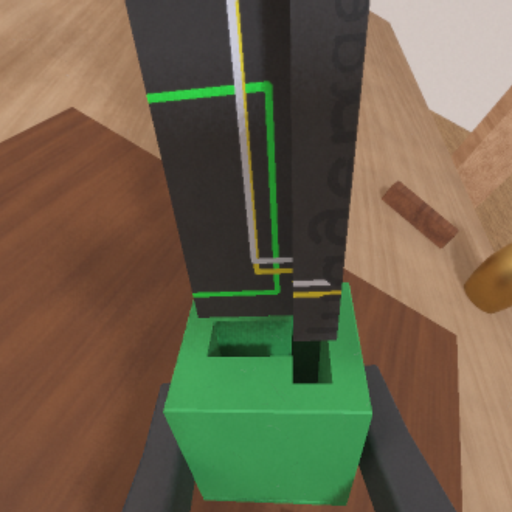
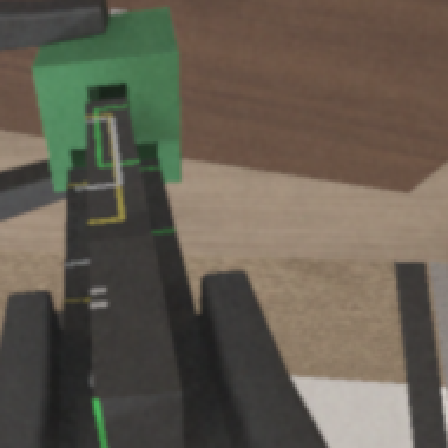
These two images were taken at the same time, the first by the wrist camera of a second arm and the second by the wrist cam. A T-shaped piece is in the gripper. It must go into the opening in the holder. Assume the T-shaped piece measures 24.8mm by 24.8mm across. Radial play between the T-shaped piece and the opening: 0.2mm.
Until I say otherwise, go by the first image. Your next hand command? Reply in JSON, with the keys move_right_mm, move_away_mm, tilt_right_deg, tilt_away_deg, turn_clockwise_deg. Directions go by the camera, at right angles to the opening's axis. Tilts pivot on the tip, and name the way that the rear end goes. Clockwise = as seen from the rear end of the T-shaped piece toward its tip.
{"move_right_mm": 0.0, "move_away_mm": -0.1, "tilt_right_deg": 0, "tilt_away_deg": -4, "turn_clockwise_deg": 0}
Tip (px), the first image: [265, 299]
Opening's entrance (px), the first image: [268, 337]
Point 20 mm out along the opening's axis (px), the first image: [262, 255]
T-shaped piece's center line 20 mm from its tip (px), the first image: [257, 193]
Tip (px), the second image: [110, 145]
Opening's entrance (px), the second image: [111, 128]
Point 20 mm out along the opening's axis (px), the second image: [109, 163]
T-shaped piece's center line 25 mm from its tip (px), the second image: [116, 194]
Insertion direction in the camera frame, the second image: [0.05, -0.63, 0.78]
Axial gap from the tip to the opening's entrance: 10.2 mm
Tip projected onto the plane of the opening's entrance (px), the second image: [111, 128]
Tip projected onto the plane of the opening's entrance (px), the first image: [268, 337]
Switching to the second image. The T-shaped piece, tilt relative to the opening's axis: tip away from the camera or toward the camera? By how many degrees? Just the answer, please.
Away, 1 degree
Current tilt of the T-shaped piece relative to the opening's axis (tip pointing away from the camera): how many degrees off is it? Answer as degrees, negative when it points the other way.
1
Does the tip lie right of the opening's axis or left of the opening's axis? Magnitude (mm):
Right, 0.1 mm
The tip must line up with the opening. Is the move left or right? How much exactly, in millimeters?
Left, 0.1 mm
